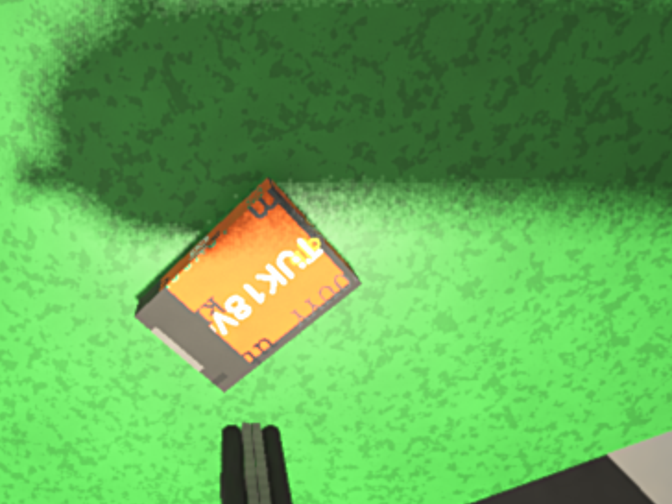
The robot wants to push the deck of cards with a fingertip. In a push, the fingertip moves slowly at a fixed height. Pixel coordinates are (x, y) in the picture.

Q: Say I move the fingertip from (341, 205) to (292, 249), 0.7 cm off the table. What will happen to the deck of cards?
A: It slides along with almost no turn.
